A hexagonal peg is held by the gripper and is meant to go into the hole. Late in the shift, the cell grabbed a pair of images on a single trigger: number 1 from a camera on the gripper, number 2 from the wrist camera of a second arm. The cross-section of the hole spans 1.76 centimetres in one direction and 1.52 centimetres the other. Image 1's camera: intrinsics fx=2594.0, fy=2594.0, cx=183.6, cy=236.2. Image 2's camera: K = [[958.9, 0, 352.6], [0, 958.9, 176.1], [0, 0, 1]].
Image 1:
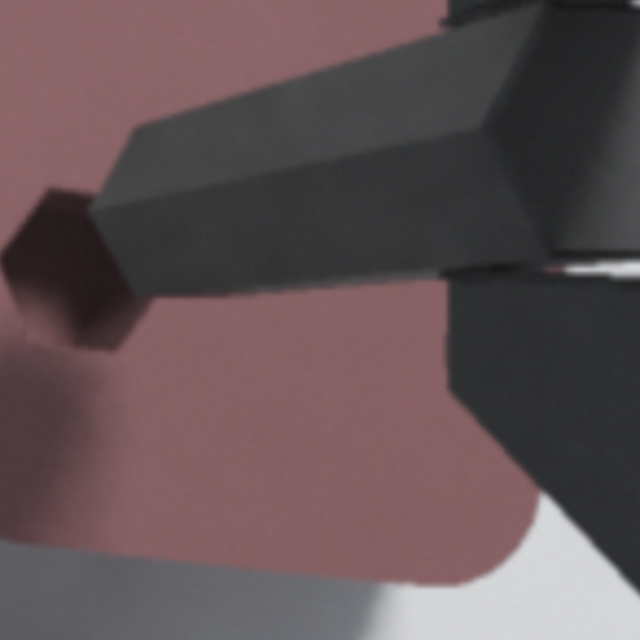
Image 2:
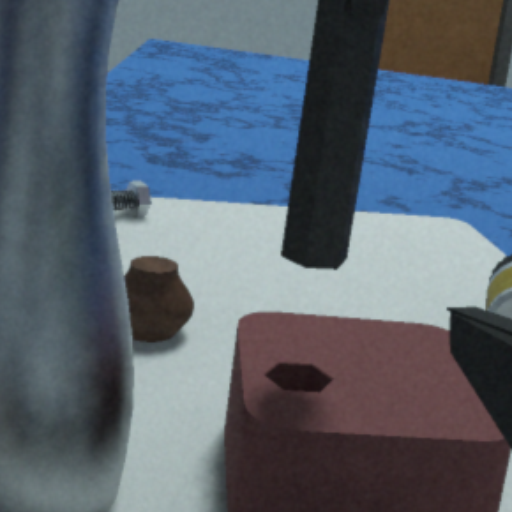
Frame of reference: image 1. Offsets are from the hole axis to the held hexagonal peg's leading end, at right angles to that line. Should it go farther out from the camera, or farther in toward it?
Farther in toward the camera, 1 mm.
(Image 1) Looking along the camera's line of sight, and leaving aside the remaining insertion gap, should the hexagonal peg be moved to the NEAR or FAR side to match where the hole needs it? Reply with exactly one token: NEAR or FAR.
NEAR
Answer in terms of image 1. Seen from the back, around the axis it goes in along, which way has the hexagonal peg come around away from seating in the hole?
Counterclockwise
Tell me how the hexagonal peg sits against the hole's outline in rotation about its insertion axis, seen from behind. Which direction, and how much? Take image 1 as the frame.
Counterclockwise, 8 degrees
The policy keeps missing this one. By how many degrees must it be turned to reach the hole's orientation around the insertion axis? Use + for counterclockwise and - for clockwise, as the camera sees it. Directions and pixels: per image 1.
-8°
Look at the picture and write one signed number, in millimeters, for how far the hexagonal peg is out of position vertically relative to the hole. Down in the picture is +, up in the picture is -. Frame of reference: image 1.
-4 mm
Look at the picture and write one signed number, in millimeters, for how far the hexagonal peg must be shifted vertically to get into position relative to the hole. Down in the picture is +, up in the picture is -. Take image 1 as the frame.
+4 mm
